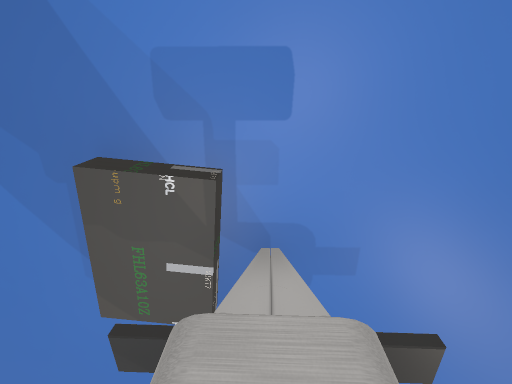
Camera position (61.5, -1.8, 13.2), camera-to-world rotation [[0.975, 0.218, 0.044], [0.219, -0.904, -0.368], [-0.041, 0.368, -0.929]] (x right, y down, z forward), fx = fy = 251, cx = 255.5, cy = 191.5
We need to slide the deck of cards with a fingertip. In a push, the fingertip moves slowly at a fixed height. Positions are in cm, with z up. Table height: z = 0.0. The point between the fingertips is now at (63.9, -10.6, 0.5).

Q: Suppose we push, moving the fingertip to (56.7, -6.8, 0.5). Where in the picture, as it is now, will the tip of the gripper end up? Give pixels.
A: (155, 169)

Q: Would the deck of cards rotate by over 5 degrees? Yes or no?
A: Yes

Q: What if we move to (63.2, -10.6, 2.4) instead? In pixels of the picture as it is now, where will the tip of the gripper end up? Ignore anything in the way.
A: (258, 274)

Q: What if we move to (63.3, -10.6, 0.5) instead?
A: (261, 254)
